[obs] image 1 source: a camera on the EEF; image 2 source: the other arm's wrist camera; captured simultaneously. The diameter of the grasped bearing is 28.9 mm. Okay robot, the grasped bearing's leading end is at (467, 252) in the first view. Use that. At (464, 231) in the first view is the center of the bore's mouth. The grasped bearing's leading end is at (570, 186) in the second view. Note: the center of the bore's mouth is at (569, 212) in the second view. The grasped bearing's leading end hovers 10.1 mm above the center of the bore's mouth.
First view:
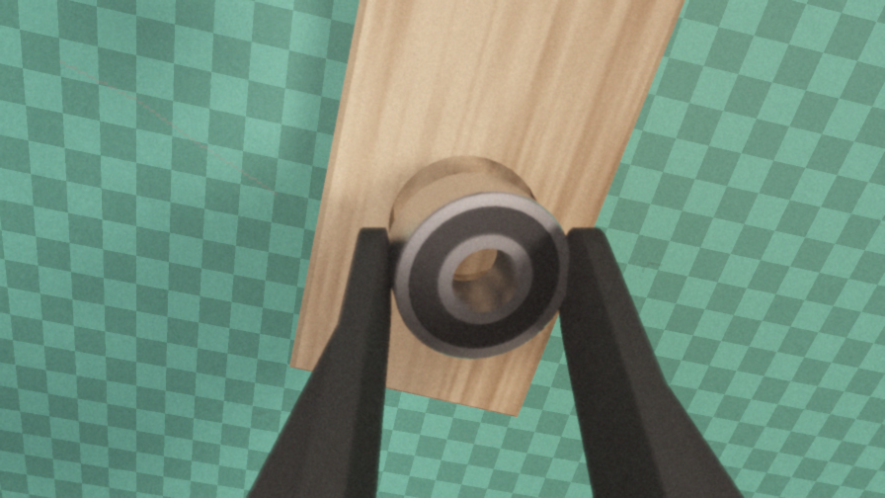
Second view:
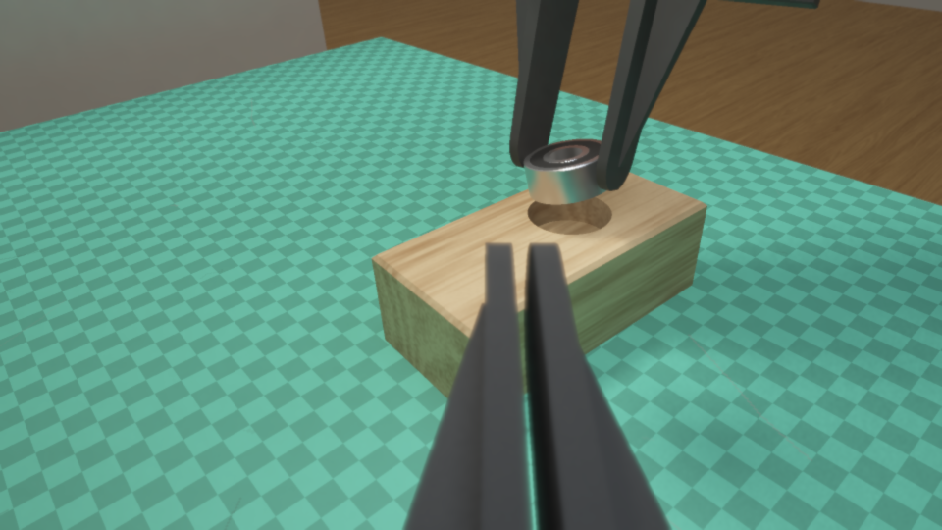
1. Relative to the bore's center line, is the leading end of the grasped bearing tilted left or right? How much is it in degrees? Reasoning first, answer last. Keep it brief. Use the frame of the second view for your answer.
Leading end at (570, 186)
10 mm back along its center line: (566, 159)
If it were straight, that would be at (572, 159)
The difference has a component of 5.6 px left
At about 3.01 px/mm, that's 5.6 / 3.01 = 1.9 mm
Its back end leans asin(1.9 / 10) = 11° that way, so its leading end points right
Answer: 11° right
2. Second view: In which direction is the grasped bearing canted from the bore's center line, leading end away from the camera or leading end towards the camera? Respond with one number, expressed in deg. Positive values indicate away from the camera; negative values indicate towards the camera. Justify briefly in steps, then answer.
If it were straight, the grasped bearing would be seen about 63° from end-on
It's seen about 68° from end-on
Its back end leans 68 - 63 = 5° away from the camera, so its leading end points towards the camera
Answer: -5
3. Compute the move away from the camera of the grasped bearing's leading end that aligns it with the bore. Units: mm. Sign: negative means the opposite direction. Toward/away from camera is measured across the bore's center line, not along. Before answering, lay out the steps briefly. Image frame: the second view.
The second view: leading end at (570, 186), bore at (569, 212)
The first view: leading end at (467, 252), bore at (464, 231)
Let g be the gap along the axis, d the offset away from the second view's camera, and s the offset to the right in the second view
s ≈ 0.1 mm
In the second view it looks 8.9 mm out along the axis: 0.87 g + 0.5 d = 8.9
In the first view it looks 3.8 mm out along the axis: 0.36 g + 0.87 d + 0.34 s = 3.8
Solving: g = 10.2 mm, d = 0.1 mm
Answer: -0.1
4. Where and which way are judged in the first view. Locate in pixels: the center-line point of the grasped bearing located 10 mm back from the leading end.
(482, 276)
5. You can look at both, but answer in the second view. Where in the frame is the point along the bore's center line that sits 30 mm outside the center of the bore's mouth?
(573, 132)
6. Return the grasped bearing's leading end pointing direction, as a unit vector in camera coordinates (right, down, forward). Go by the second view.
[0.21, 0.86, 0.46]
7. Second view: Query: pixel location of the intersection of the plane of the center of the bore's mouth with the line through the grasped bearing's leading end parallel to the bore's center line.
(569, 212)
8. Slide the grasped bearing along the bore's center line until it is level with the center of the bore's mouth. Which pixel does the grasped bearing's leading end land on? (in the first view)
(465, 232)
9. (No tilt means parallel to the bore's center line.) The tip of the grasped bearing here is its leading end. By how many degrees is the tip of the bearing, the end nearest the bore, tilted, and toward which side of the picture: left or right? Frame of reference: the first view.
12° to the left
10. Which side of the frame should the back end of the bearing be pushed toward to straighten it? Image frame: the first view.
Left
